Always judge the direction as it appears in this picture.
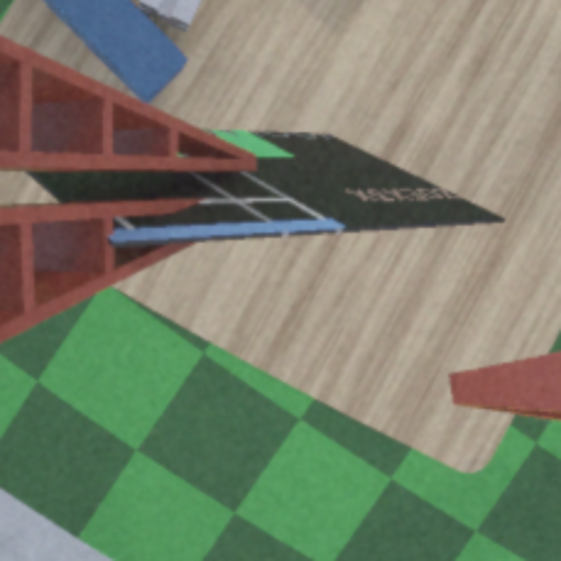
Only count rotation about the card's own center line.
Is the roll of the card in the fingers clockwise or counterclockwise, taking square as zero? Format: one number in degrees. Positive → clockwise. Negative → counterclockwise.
20.1
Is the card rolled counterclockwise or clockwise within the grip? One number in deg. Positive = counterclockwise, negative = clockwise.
-20.1
